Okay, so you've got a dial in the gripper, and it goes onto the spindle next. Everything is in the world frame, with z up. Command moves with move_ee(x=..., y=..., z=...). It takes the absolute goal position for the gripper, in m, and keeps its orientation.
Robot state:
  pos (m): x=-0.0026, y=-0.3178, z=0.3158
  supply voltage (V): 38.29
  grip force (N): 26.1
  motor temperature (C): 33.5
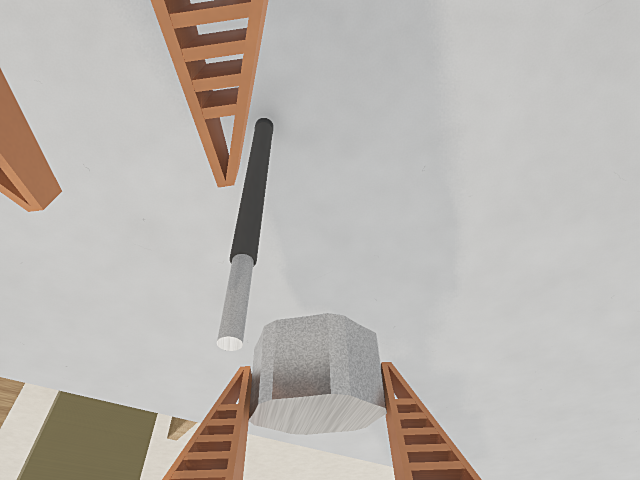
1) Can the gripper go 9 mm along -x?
move_ee(x=-0.0116, y=-0.3178, z=0.3158)
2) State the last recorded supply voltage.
38.29 V
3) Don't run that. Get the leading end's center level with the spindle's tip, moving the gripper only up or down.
move_ee(x=-0.0026, y=-0.3178, z=0.3131)
